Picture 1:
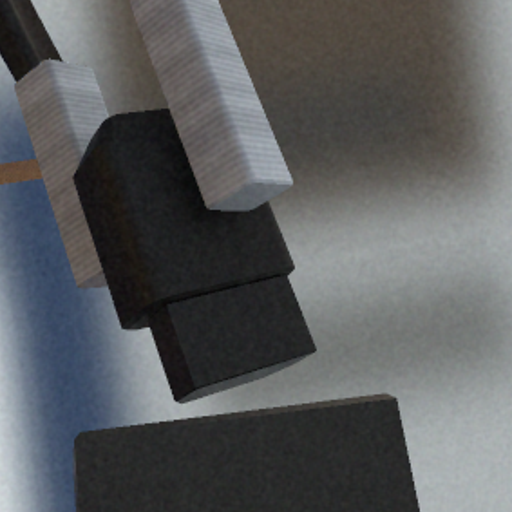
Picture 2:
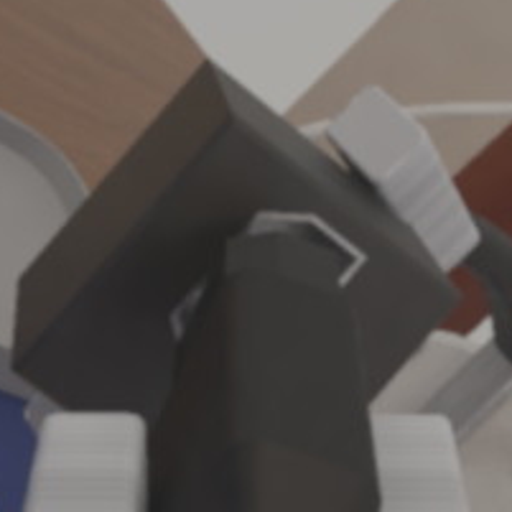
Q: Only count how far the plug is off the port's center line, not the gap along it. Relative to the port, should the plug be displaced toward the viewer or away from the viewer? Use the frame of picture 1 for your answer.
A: Toward the viewer
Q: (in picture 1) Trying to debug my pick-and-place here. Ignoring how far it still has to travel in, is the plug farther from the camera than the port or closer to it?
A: Farther
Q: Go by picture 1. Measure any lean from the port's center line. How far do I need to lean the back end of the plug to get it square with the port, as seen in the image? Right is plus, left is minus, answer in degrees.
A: 12.3°
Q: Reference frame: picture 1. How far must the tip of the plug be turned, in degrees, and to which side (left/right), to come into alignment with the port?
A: 12.3 degrees, left
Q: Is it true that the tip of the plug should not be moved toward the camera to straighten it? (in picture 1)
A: No
